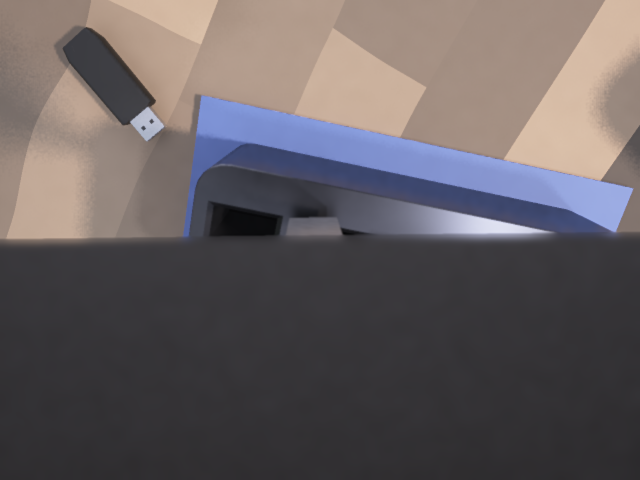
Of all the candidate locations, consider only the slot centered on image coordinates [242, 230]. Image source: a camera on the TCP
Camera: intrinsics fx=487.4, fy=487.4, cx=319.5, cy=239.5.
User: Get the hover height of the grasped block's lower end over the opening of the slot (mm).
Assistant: 6.8
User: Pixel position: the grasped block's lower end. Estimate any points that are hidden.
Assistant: [313, 225]
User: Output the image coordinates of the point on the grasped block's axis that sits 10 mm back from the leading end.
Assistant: [313, 231]
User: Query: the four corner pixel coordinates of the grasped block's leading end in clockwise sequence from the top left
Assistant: [291, 219], [335, 218], [335, 231], [291, 232]
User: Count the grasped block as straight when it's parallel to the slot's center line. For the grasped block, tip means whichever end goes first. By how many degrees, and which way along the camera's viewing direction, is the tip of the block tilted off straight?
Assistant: 4.3° away from the camera
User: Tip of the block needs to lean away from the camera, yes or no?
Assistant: No
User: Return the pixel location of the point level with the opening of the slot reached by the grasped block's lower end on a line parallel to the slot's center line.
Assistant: [313, 220]
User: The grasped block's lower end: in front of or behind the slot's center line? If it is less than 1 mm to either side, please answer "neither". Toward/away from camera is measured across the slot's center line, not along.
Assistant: in front
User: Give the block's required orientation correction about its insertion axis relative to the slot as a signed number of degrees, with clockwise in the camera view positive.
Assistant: 12.4°
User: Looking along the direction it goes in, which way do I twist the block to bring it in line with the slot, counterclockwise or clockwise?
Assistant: Twist it 12.4° clockwise.
